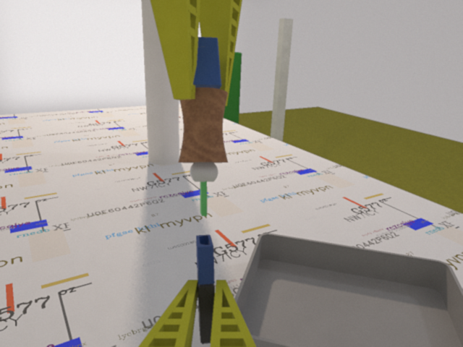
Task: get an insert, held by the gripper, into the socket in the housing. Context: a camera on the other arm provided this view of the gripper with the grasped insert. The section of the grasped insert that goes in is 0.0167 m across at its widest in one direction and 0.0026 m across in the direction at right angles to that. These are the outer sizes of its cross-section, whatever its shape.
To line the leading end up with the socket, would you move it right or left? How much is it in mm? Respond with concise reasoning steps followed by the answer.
Leading end at (203,214), socket at (204,240)
Gap along the axis ≈ 10.9 mm
Pushed straight in, it lands at (204,235)
Its miss has a component of 0.1 px left
Scale that way ≈ 2.03 px/mm
Offset = 0.1 / 2.03 = 0.0 mm
=> 0.0 mm
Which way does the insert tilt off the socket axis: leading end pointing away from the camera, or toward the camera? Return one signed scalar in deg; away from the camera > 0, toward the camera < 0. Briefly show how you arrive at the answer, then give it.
If it were straight, the insert would be seen about 79° from end-on
It's seen about 83° from end-on
Its tail end leans 83 - 79 = 4° away from the camera, so its leading end points toward the camera
=> -4
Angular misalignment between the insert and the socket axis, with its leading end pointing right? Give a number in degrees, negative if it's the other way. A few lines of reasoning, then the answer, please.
Leading end at (203,214)
50 mm back along its center line: (203,115)
If it were straight, that would be at (200,114)
The difference has a component of 2.8 px right
At about 2.02 px/mm, that's 2.8 / 2.02 = 1.4 mm
Its tail end leans asin(1.4 / 50) = 2° that way, so its leading end points left
=> -2
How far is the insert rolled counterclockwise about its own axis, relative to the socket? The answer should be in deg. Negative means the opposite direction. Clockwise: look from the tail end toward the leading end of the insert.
+1
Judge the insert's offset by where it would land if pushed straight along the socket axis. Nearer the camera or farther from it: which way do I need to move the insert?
Nearer the camera.
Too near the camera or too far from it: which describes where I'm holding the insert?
Too far from it.
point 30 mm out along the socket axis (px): (202,178)
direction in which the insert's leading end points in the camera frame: [0.00, 1.00, 0.01]
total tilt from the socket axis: 4°
